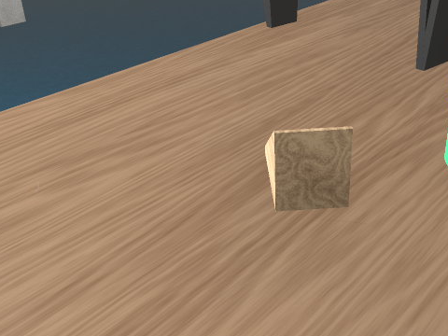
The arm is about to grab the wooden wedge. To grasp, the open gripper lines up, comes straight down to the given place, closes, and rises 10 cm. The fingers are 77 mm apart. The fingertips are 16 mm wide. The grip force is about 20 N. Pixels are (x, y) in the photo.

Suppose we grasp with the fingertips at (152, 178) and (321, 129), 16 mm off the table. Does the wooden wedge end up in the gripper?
No.
